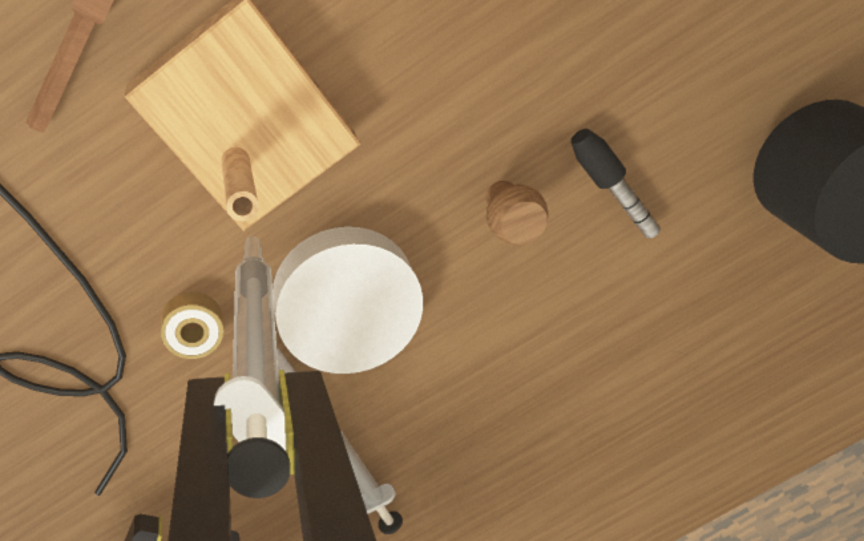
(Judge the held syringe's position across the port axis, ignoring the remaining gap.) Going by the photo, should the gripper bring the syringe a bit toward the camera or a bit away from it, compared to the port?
A bit toward the camera, 4.9 mm.
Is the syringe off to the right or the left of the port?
It's off to the right.
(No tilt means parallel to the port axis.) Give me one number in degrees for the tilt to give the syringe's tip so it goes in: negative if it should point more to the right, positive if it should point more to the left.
+3°
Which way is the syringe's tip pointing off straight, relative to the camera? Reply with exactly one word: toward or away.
away
